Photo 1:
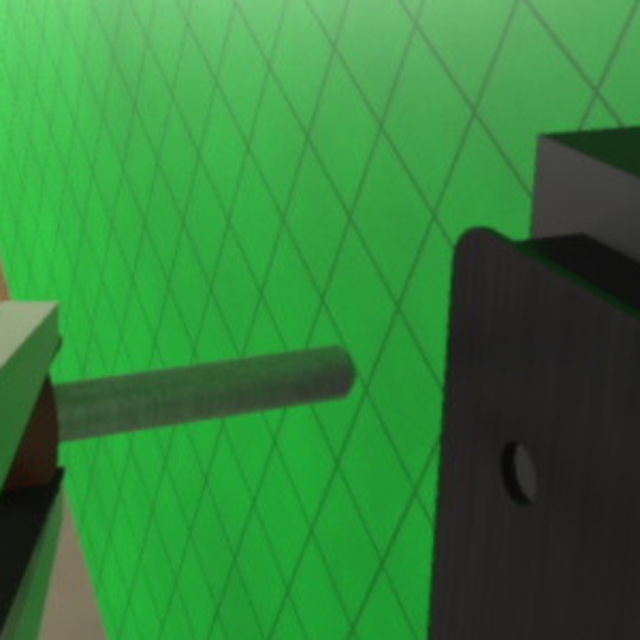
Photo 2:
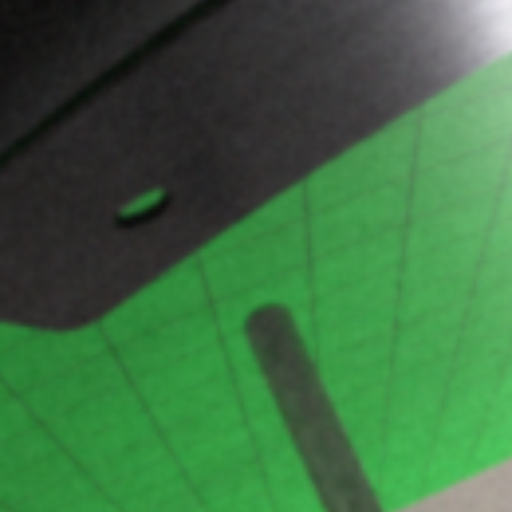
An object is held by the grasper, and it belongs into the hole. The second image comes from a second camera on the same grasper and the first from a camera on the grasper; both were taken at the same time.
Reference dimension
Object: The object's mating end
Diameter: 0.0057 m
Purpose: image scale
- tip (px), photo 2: (262, 311)
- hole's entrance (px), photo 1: (517, 474)
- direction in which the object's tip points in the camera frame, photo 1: [0.92, -0.07, 0.38]
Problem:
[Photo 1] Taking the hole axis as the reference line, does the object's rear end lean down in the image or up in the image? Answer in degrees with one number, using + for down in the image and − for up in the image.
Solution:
0
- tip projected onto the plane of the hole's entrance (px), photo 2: (239, 259)
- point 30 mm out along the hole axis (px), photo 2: (263, 494)
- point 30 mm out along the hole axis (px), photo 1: (213, 531)
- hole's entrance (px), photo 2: (142, 210)
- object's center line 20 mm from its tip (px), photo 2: (336, 474)
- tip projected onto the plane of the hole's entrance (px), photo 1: (405, 361)
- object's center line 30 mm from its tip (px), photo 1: (67, 411)
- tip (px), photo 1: (348, 370)
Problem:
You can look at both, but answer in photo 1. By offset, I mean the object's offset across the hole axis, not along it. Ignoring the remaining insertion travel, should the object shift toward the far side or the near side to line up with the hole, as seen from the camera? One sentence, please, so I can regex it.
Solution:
It should shift toward the near side.
